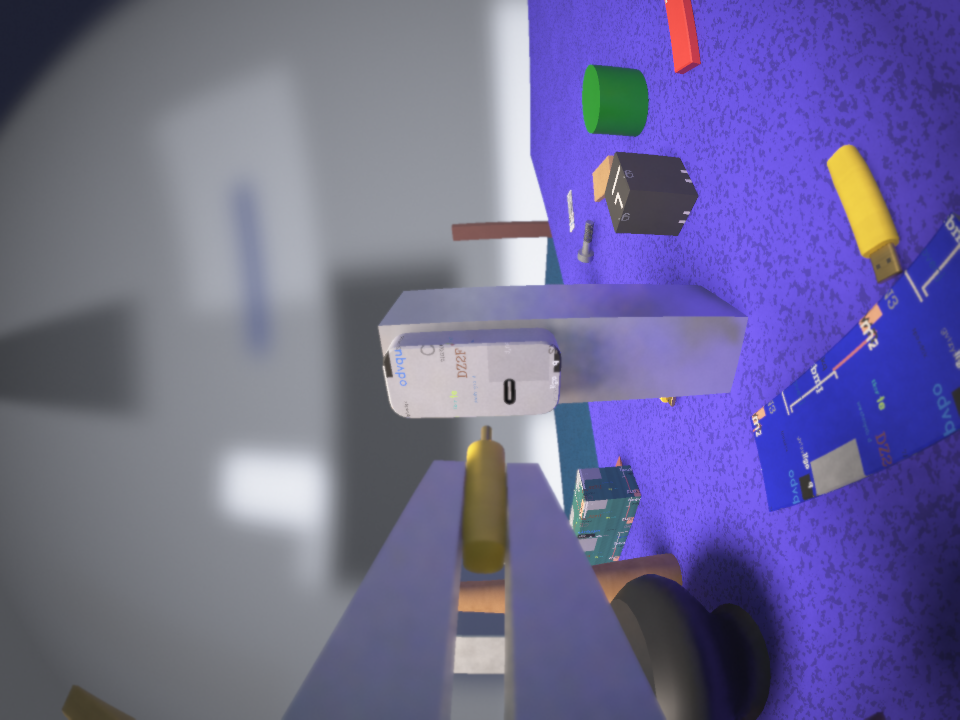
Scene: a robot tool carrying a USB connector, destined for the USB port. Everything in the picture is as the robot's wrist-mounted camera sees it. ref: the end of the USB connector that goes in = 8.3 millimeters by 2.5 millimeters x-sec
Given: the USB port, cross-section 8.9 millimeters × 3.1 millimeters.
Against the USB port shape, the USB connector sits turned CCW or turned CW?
CW
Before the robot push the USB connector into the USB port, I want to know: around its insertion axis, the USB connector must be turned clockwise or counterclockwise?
Counterclockwise
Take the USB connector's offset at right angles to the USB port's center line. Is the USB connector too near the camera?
Yes
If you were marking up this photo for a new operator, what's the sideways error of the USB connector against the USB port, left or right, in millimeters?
Left, 6.4 mm
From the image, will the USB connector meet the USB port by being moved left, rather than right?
No
